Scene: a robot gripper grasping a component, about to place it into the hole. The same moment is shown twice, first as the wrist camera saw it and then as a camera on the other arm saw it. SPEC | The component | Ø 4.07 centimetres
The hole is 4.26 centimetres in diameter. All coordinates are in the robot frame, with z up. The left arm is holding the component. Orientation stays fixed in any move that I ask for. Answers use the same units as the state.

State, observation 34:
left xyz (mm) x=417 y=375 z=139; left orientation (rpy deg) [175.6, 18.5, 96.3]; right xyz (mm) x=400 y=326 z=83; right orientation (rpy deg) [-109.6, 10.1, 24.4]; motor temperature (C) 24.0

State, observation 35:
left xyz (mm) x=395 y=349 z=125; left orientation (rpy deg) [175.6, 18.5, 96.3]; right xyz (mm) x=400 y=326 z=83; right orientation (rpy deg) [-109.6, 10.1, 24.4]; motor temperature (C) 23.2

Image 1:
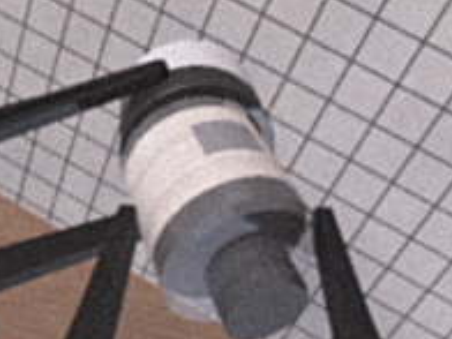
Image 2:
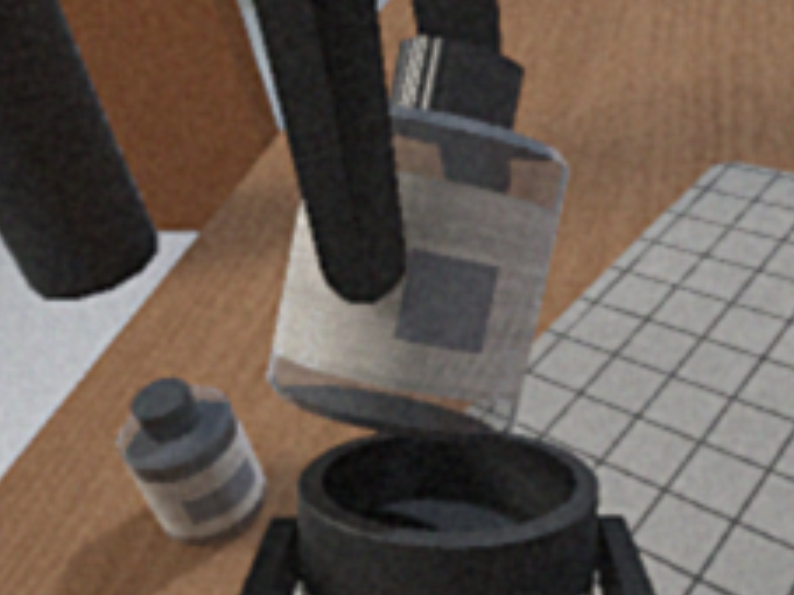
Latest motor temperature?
23.2 C
